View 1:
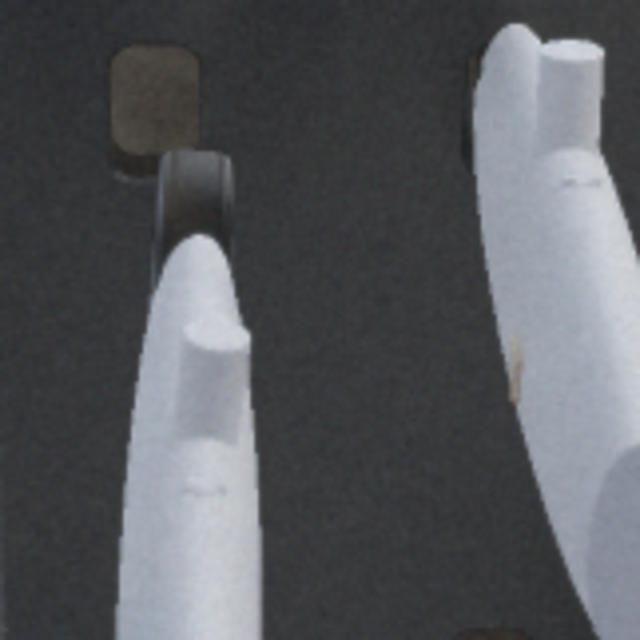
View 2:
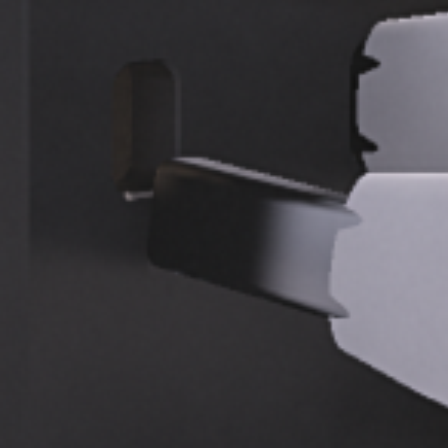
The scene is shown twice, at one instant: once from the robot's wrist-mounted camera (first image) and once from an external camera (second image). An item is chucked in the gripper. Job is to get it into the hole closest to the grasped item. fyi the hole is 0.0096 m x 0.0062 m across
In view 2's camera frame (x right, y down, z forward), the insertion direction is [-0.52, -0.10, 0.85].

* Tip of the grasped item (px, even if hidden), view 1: (191, 203)
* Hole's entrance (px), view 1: (155, 114)
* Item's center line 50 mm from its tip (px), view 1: (188, 567)
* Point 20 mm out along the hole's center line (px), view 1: (153, 218)
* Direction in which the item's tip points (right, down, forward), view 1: [0.02, -0.46, 0.89]
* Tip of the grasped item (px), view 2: (174, 211)
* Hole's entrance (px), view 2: (146, 128)
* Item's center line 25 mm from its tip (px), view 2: (422, 279)
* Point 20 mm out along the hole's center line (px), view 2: (342, 159)
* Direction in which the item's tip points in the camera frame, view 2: [-0.52, -0.16, 0.84]
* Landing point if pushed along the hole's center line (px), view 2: (171, 210)
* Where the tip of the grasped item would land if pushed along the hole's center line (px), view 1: (191, 201)

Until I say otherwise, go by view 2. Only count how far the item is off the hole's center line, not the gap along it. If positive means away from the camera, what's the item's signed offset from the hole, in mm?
+3.9 mm

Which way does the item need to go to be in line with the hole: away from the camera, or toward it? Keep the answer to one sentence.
It needs to go toward the camera.

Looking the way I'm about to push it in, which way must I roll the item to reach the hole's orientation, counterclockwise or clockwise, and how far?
Counterclockwise, 6°.

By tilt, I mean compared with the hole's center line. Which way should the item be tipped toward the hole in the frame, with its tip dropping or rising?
dropping
